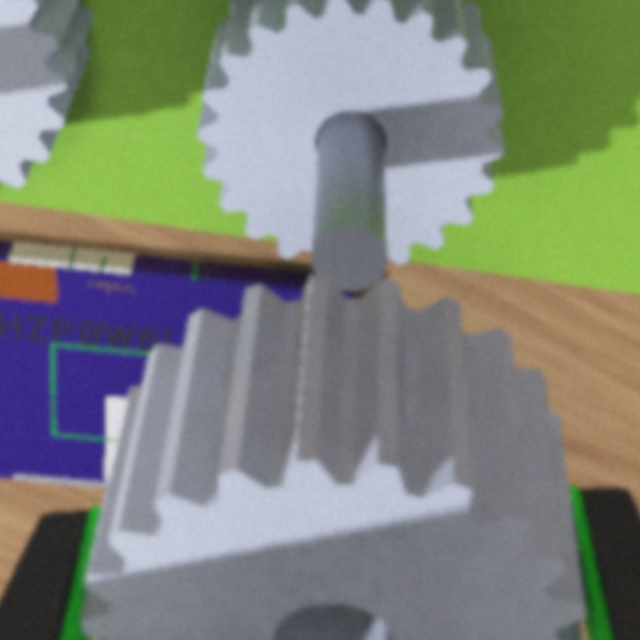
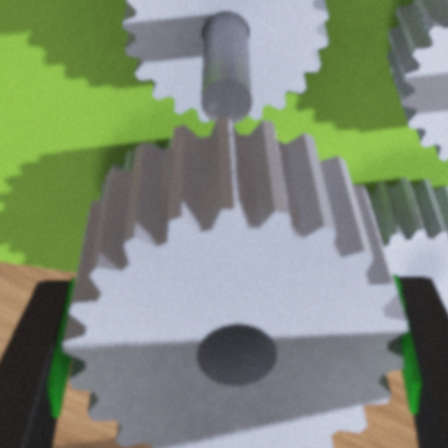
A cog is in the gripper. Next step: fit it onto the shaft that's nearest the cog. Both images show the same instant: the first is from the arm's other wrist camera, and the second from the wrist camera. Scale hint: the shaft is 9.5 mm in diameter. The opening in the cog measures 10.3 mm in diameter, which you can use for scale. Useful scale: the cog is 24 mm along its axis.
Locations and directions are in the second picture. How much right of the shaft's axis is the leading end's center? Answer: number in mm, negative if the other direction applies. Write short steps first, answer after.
Leading end at (230, 249), shaft at (226, 102)
Gap along the axis ≈ 40.3 mm
Pushed straight on, it lands at (228, 117)
Its miss has a component of 2.1 px right
Scale that way ≈ 5.42 px/mm
Offset = 2.1 / 5.42 = 0.4 mm
So: 0.4
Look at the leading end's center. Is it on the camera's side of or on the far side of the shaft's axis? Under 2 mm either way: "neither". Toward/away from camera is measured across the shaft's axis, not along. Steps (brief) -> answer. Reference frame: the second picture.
The second picture: leading end at (230, 249), shaft at (226, 102)
The first picture: leading end at (341, 451), shaft at (349, 259)
Let g be the gap along the axis, d the offset away from the second picture's camera, and s the offset to the right in the second picture
s ≈ 0.4 mm
In the second picture it looks 21.7 mm out along the axis: 0.47 g + 0.88 d = 21.7
In the first picture it looks 19.0 mm out along the axis: 0.54 g - 0.84 d + 0.05 s = 19.0
Solving: g = 40.1 mm, d = 3.2 mm
So: Far side
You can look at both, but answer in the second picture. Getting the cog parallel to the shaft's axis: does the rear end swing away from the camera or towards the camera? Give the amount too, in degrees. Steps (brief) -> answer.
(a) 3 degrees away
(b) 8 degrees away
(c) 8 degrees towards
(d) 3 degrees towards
If it were straight, the cog would be seen about 37° from end-on
It's seen about 34° from end-on
Its rear end leans 37 - 34 = 3° towards the camera, so its leading end points away from the camera
So: a
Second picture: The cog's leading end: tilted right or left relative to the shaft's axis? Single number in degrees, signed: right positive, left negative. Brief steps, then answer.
Leading end at (230, 249)
20 mm back along its center line: (235, 336)
If it were straight, that would be at (232, 342)
The difference has a component of 3.7 px right
At about 7.67 px/mm, that's 3.7 / 7.67 = 0.5 mm
Its rear end leans asin(0.5 / 20) = 1° that way, so its leading end points left
So: -1
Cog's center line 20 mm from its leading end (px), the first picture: (334, 608)
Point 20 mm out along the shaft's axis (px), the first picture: (348, 355)
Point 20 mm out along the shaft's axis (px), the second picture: (227, 159)
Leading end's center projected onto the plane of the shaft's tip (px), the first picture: (345, 237)
